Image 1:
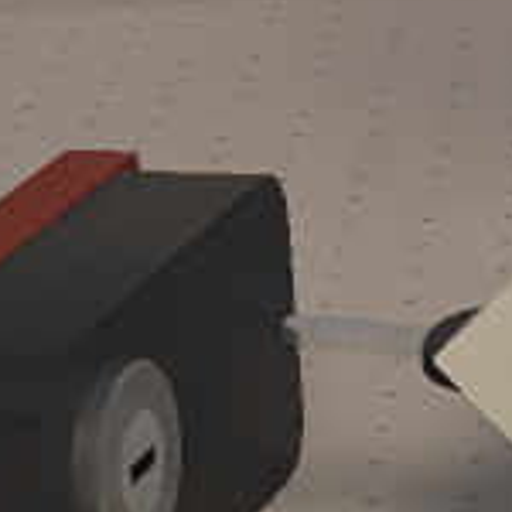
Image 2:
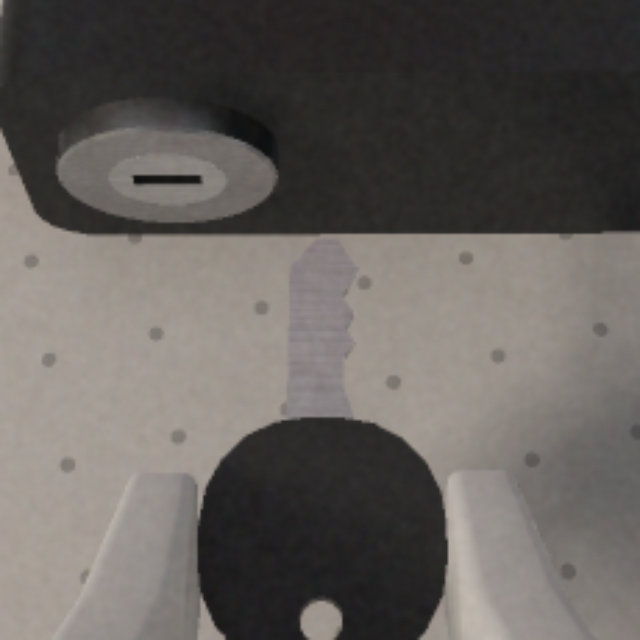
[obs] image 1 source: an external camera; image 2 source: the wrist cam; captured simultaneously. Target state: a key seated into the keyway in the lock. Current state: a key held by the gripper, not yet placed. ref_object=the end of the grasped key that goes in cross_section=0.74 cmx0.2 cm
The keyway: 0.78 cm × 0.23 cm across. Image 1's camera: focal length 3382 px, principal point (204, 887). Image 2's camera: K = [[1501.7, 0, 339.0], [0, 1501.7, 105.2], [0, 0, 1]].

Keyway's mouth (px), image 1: (142, 465)
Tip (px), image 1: (286, 327)
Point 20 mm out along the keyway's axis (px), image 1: (299, 474)
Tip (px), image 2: (326, 242)
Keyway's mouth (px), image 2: (167, 179)
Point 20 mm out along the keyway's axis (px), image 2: (159, 348)
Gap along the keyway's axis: 12.7 mm
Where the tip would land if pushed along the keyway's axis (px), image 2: (326, 133)
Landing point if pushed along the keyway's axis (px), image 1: (188, 322)
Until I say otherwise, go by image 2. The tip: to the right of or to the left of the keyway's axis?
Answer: Right
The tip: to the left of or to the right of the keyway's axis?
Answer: Right
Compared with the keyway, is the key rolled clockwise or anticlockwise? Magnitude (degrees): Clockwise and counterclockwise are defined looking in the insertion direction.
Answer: 0°
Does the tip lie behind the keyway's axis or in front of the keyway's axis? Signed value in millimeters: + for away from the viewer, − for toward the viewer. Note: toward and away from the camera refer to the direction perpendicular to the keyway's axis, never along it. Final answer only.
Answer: -12.5
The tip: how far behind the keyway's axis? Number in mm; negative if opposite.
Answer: -12.5
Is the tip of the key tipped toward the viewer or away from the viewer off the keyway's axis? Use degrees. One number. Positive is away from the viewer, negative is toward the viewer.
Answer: -3
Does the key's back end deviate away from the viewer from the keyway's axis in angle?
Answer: Yes
